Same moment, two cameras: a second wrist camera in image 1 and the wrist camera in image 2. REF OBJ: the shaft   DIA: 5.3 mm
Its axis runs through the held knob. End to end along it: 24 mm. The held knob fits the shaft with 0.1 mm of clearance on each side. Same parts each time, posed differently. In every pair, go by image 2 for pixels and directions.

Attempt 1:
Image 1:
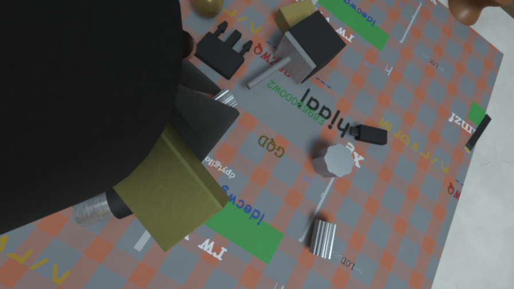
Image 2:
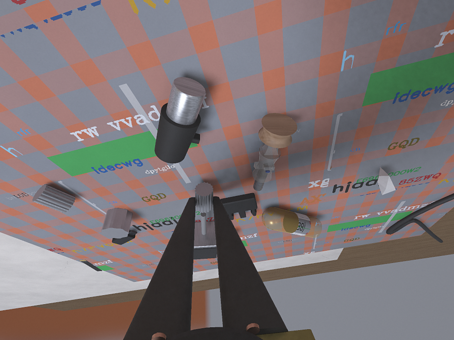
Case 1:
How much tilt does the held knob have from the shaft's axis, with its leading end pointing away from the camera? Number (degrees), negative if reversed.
-6

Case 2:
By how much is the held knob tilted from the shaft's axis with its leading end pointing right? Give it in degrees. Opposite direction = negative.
0

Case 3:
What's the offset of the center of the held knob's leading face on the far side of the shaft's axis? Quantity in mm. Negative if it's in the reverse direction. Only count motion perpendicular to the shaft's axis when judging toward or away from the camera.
0.2

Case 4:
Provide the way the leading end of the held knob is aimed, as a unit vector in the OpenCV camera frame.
[-0.06, 0.73, 0.69]

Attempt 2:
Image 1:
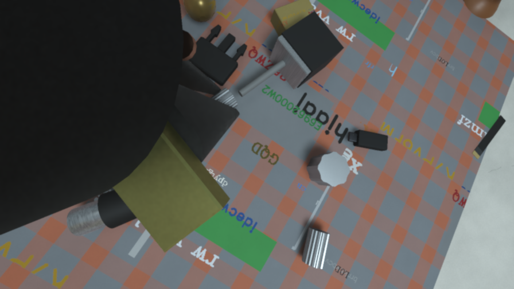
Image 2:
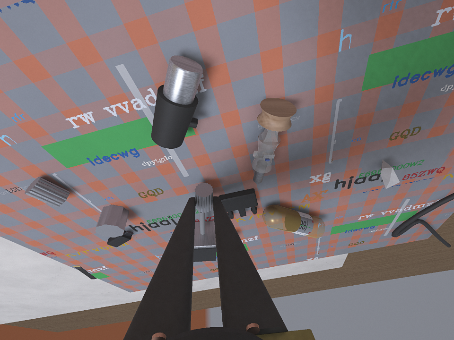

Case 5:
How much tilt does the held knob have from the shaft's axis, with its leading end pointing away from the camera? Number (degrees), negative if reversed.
0

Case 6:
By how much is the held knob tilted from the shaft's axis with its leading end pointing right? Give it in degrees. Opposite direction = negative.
0

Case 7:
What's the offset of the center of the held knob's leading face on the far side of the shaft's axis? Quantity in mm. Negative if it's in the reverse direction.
0.5

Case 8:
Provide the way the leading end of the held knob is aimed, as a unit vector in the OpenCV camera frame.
[-0.06, 0.70, 0.71]

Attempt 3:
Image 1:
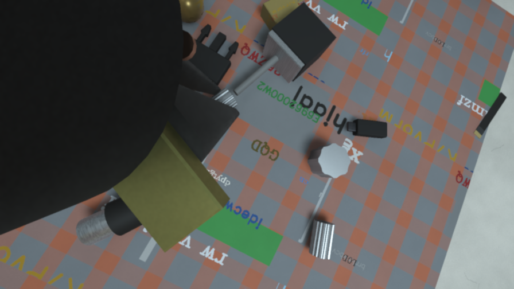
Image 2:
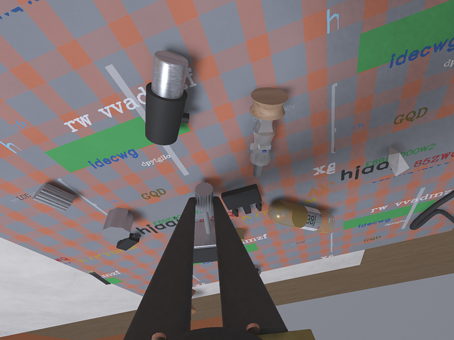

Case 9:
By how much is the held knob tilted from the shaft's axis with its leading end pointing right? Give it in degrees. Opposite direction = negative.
-5

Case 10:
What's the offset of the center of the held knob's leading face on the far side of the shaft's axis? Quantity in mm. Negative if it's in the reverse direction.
0.1

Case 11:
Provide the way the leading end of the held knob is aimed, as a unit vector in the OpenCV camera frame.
[-0.06, 0.73, 0.69]

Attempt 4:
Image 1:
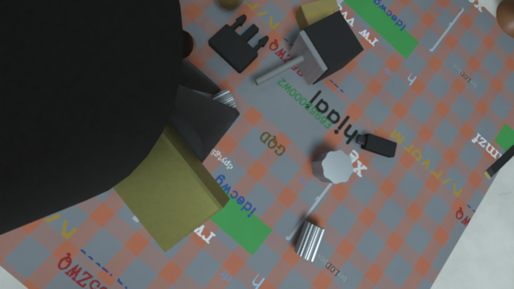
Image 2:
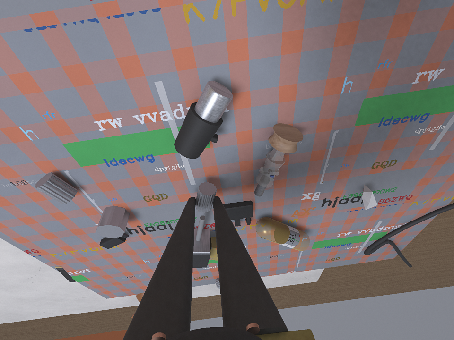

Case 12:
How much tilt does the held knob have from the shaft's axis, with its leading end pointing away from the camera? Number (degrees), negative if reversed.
-1

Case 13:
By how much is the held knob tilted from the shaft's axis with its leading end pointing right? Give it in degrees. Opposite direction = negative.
-2

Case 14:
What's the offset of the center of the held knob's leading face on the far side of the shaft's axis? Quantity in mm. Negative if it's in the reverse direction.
-2.9

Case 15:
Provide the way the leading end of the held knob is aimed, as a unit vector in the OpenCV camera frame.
[-0.22, 0.73, 0.64]
